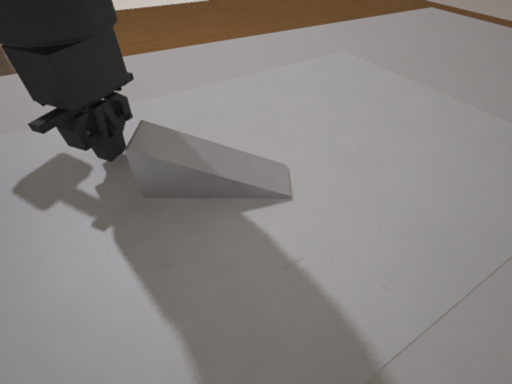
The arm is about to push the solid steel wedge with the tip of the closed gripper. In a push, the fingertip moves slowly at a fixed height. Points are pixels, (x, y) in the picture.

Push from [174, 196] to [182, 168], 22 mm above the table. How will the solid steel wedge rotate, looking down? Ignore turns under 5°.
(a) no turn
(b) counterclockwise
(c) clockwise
c
